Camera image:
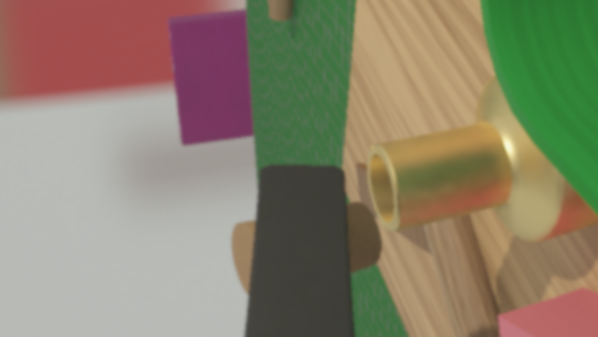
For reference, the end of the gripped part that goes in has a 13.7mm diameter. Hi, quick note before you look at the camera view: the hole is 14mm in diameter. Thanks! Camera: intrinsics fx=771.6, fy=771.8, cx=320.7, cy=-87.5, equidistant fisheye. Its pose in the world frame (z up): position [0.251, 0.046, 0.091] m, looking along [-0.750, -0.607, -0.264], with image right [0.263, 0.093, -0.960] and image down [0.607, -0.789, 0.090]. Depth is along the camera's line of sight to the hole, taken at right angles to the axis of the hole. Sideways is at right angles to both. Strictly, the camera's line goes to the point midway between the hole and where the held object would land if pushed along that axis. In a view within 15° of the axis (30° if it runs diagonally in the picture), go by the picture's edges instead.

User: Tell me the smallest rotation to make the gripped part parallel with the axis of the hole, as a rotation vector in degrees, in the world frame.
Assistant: [11, -9, 0]
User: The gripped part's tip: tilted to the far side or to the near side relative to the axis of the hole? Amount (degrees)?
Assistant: far side, 14.3°
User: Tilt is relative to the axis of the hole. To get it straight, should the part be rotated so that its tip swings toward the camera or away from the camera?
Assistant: Toward the camera
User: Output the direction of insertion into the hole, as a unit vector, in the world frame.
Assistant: [0.00, 0.00, -1.00]
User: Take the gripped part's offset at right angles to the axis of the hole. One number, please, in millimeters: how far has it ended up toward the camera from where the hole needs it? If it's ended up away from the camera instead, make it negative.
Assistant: +7 mm
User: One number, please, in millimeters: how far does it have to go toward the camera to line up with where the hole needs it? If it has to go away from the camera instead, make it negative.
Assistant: -7 mm
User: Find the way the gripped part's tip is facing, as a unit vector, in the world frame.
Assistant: [-0.16, -0.20, -0.97]
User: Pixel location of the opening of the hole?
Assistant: (381, 188)
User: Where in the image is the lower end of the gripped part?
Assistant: (362, 233)
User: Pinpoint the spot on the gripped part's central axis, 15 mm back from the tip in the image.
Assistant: (290, 252)
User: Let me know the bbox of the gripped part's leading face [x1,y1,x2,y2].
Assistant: [345, 201, 381, 265]
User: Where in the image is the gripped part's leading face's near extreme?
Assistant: (379, 230)
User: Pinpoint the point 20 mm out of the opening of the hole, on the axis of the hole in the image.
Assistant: (282, 207)
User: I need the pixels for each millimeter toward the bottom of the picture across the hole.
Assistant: 5.0
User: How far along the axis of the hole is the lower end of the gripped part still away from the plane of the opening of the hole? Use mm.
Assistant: 7 mm
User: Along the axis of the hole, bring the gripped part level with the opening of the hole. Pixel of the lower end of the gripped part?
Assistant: (400, 225)
